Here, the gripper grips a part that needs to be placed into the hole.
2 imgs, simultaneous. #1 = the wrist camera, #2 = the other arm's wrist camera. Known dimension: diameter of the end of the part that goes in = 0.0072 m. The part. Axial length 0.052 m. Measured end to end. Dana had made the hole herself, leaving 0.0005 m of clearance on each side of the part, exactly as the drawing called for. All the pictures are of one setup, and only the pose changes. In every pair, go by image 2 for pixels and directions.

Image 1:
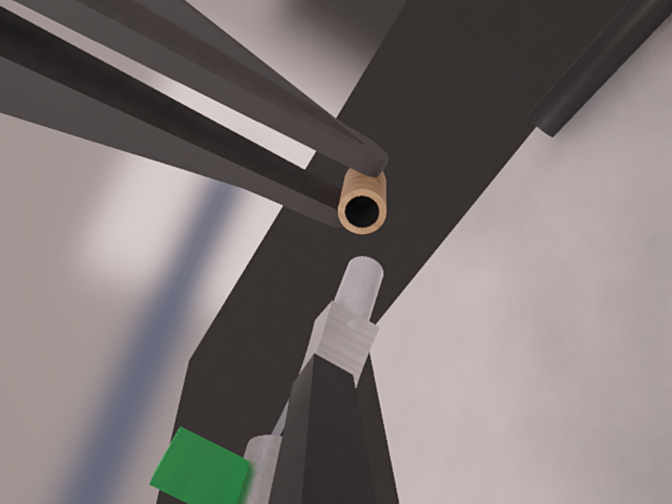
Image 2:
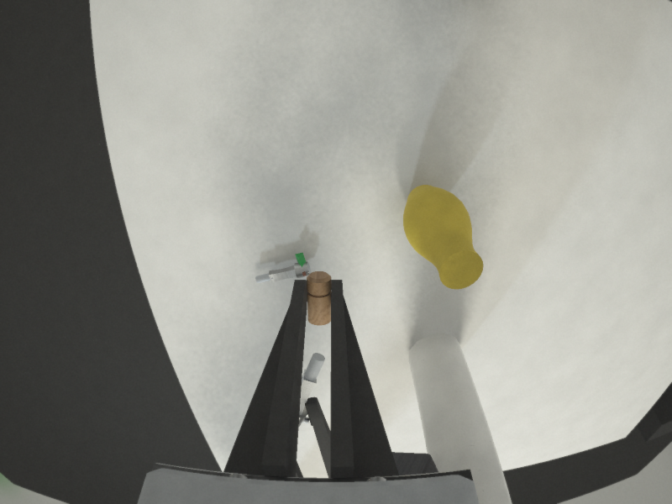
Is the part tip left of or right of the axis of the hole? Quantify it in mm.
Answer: Left, 0.8 mm

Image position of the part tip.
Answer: [319, 356]

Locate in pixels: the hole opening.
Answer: [319, 319]

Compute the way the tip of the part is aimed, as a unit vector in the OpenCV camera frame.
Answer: [0.36, -0.88, -0.30]

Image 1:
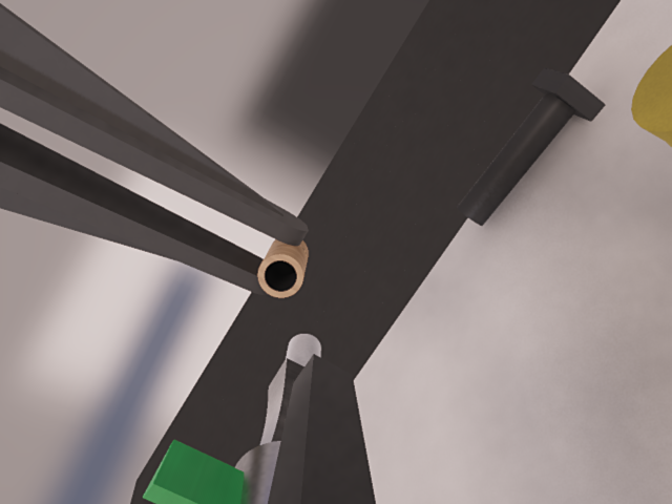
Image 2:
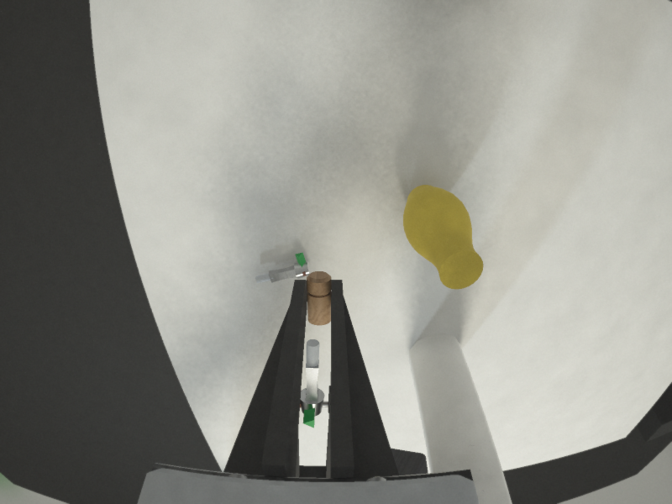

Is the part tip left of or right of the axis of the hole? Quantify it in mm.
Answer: Left, 3.8 mm

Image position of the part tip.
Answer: [312, 342]

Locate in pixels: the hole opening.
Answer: [319, 319]

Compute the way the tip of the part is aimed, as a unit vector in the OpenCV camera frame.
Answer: [0.05, -0.92, -0.38]

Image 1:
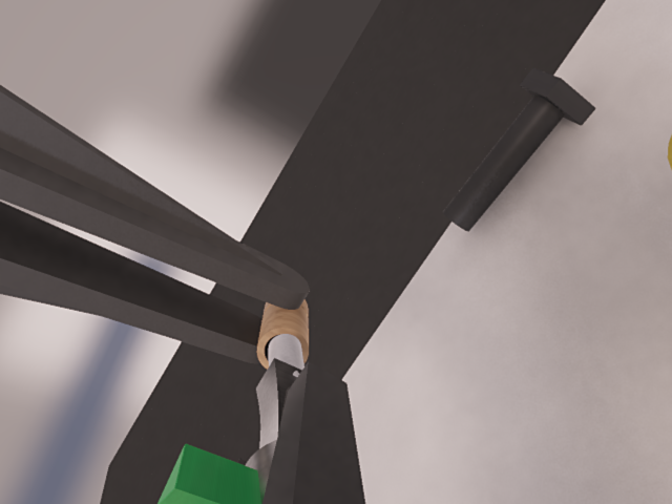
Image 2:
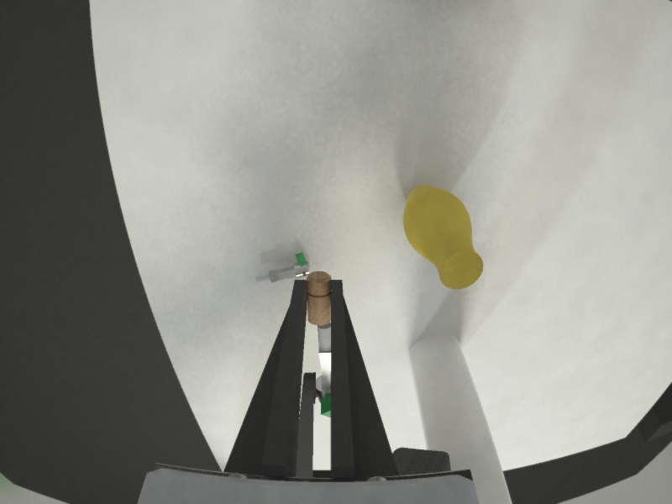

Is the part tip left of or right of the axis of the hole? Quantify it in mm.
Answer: Right, 2.3 mm

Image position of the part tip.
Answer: [324, 324]

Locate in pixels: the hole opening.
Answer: [319, 319]

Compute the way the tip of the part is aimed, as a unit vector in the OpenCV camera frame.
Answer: [-0.04, -0.91, -0.41]

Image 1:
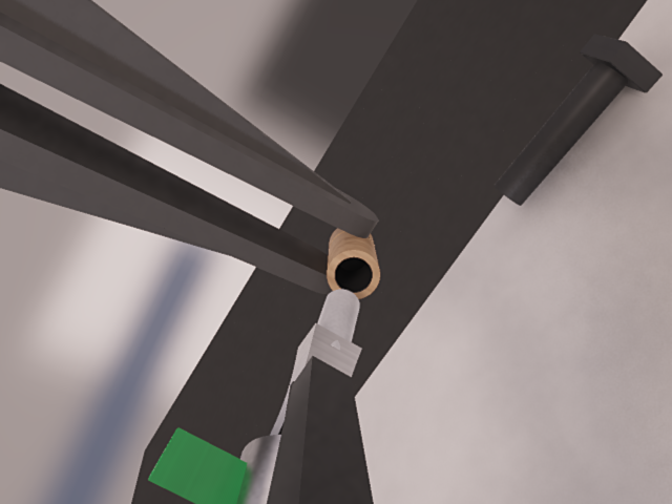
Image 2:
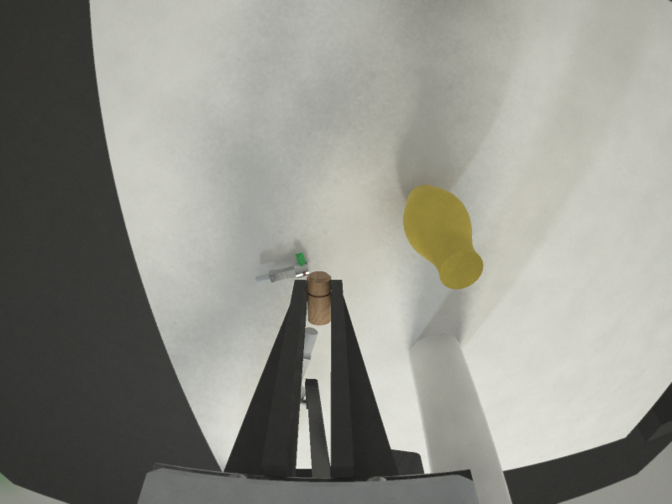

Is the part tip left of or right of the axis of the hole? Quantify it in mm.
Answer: Left, 4.3 mm

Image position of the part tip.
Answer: [311, 330]

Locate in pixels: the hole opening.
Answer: [319, 319]

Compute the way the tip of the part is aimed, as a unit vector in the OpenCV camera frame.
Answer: [0.29, -0.91, -0.30]

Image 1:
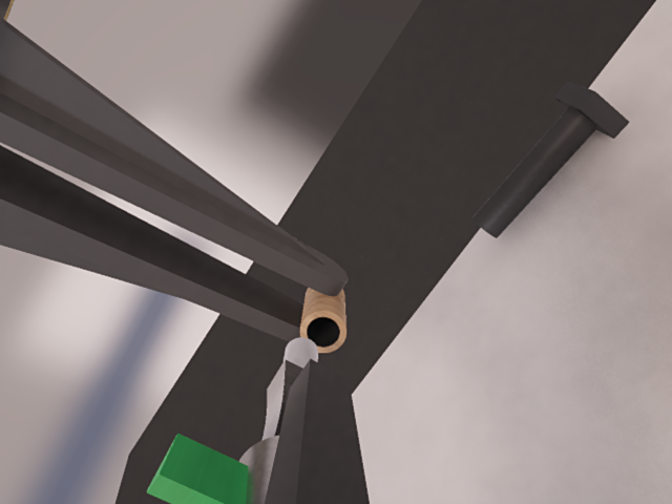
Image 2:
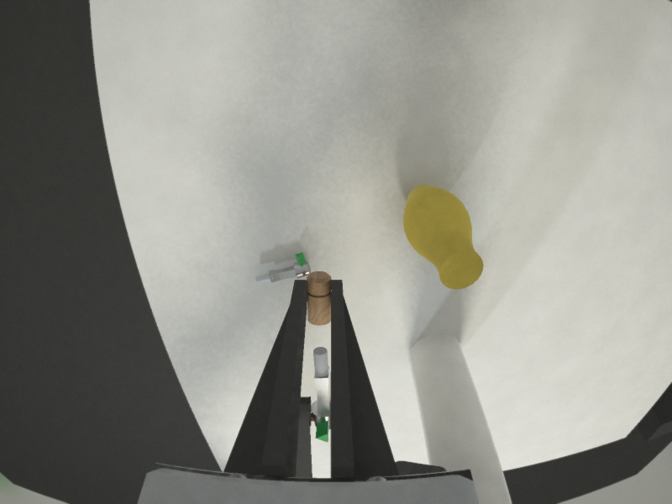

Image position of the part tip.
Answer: [320, 350]

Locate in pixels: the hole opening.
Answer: [319, 319]

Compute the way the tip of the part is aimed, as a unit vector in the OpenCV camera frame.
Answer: [-0.03, -0.93, -0.36]
